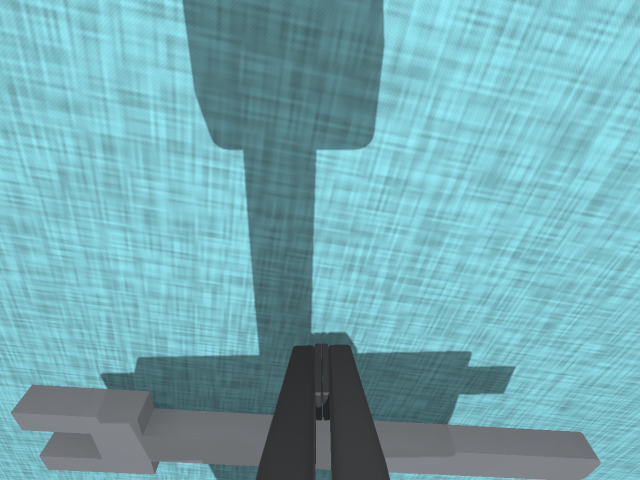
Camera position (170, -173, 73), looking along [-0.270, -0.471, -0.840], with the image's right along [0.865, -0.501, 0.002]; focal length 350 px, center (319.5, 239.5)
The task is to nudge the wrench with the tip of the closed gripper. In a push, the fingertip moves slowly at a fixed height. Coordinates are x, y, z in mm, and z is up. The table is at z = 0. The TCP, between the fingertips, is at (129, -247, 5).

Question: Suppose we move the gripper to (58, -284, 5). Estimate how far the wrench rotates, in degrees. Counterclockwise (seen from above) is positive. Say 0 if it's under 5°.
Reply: 18

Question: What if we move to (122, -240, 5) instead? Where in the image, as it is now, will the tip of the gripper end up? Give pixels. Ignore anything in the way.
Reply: (289, 351)

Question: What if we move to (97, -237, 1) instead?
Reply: (220, 361)
